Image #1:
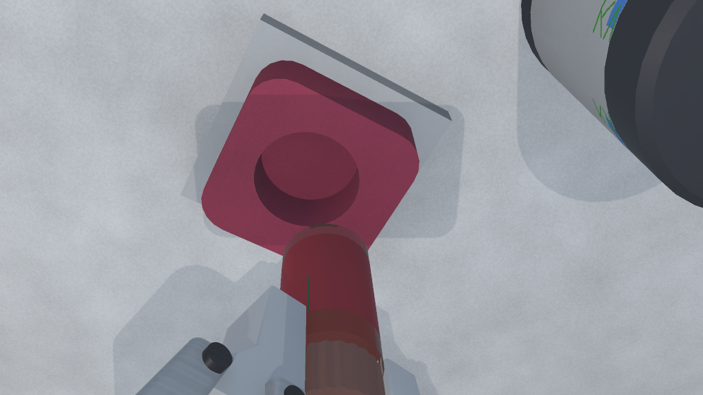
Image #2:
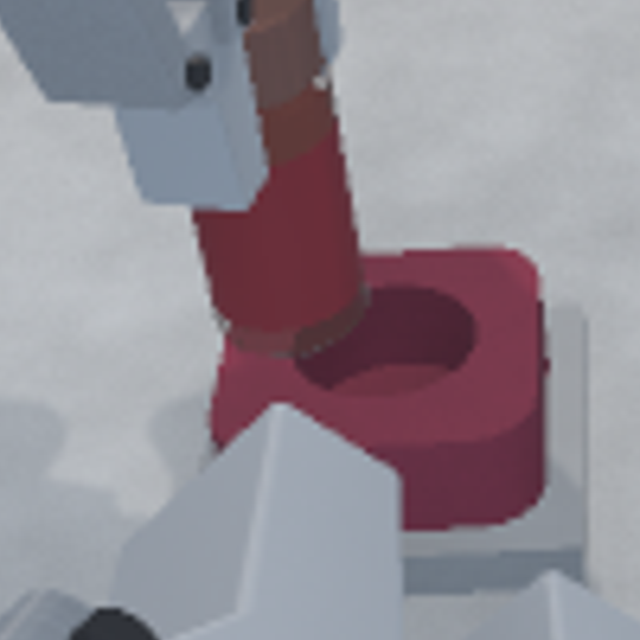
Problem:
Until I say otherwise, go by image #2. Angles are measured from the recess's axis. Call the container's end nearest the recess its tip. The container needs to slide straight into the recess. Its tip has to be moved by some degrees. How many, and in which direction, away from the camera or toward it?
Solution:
3 degrees, toward the camera.

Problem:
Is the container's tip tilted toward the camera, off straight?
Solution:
No.

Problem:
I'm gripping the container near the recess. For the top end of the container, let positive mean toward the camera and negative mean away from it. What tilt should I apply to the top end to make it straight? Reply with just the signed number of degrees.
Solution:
-3

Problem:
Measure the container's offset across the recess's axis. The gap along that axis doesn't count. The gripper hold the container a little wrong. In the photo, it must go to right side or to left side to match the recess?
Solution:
Right side

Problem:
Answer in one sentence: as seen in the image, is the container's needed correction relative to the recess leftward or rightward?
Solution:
Its needed correction is rightward.

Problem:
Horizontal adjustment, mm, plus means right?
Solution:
13.2 mm

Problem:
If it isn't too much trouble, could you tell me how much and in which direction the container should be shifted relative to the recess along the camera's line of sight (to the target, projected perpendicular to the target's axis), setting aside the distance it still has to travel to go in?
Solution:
9.8 mm away from the camera

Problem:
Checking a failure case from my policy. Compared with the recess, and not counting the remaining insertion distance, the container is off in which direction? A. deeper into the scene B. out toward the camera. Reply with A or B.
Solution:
B

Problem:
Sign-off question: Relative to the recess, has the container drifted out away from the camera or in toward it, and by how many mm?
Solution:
In toward the camera, 9.8 mm
